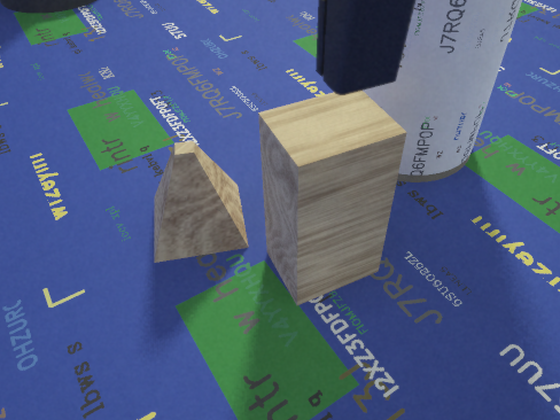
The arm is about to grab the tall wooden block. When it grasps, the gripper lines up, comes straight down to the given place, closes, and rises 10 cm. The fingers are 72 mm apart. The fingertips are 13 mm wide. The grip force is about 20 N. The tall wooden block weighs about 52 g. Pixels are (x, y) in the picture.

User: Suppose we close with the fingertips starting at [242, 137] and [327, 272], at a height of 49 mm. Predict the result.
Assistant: It's held firmly, and lifts cleanly.
